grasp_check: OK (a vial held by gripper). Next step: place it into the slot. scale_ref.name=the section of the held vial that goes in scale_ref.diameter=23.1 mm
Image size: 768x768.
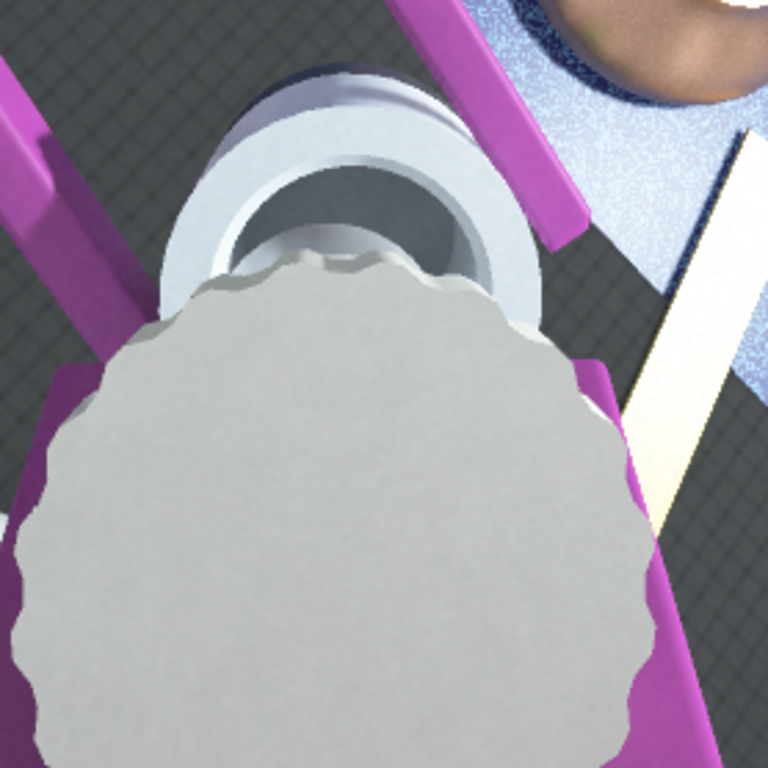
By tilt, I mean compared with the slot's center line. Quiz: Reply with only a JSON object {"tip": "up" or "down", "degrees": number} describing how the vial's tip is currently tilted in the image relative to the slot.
{"tip": "down", "degrees": 6}
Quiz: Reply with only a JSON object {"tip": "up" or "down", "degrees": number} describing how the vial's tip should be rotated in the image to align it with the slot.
{"tip": "up", "degrees": 6}
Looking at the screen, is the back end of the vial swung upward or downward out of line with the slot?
upward
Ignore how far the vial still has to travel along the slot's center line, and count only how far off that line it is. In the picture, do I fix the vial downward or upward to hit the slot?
Fix it upward in the picture.
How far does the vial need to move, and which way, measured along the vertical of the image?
1.9 mm toward the top
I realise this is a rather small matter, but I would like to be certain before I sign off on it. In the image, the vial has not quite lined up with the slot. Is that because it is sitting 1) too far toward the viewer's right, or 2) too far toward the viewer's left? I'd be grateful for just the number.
2
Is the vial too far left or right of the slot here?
left
